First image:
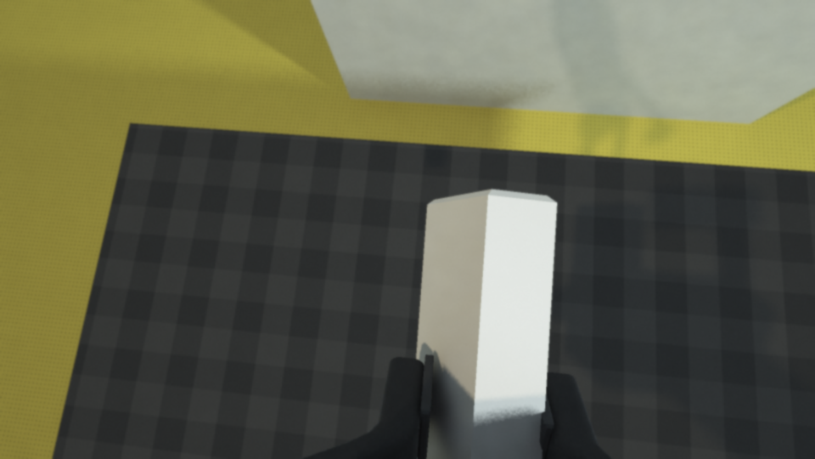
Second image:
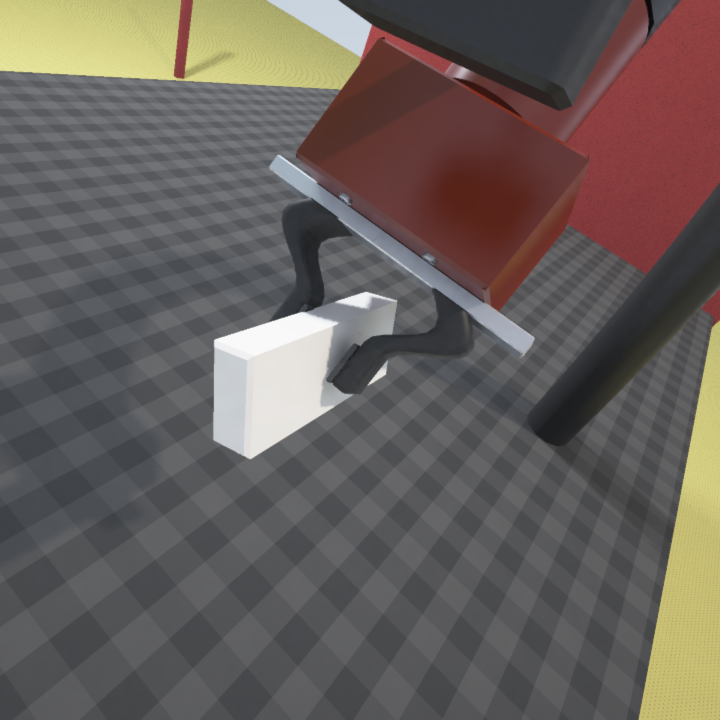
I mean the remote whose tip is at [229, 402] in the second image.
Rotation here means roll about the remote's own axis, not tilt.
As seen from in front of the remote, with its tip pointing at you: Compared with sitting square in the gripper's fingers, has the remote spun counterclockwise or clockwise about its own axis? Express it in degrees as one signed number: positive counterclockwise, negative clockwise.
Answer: +21
